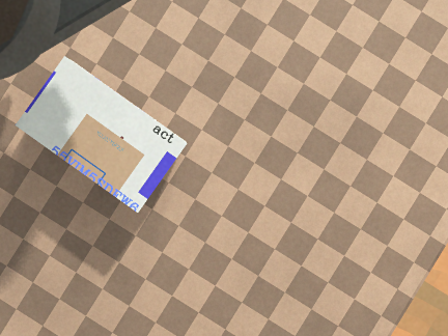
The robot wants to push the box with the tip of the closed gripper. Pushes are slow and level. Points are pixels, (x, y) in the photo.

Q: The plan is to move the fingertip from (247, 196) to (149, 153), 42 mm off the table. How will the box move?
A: It slides along with almost no turn.
